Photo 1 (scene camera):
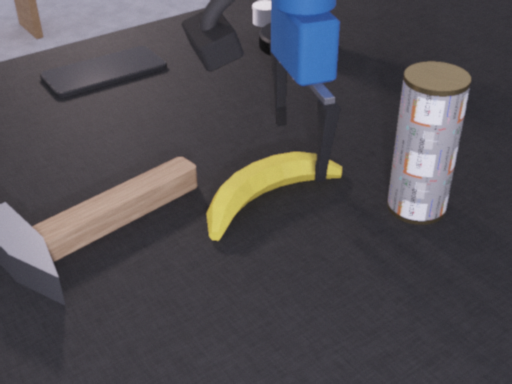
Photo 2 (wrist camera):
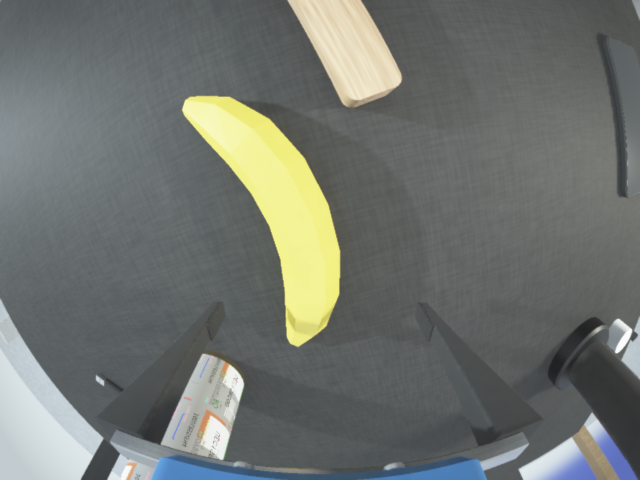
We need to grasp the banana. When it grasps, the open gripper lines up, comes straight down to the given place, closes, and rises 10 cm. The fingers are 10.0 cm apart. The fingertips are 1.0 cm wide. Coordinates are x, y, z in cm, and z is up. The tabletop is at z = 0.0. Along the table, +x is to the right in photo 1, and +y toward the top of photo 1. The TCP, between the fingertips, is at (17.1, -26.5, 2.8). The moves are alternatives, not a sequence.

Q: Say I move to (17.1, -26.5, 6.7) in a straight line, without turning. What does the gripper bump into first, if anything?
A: Nothing

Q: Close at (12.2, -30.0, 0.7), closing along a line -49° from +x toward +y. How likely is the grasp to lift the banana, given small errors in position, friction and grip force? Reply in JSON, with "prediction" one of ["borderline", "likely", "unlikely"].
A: {"prediction": "likely"}

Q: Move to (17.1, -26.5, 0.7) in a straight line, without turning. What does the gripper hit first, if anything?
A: Nothing

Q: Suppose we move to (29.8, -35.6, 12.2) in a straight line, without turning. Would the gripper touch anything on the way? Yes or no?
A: Yes

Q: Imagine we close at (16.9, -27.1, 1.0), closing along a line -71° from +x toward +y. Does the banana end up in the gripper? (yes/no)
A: yes

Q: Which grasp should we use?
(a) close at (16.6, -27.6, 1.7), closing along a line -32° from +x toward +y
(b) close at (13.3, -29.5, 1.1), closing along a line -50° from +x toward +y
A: (b)

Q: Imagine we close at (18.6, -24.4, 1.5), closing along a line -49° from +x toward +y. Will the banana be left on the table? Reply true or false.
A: true

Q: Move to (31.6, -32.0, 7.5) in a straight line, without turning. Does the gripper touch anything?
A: Yes.

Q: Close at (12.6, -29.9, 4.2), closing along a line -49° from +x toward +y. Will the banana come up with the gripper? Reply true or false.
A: false

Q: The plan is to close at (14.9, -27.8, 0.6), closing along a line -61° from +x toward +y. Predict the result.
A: It's held firmly, and lifts cleanly.

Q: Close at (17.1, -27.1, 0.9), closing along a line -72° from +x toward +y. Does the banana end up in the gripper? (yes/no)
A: yes

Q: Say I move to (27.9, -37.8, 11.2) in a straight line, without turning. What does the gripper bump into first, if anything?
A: The can
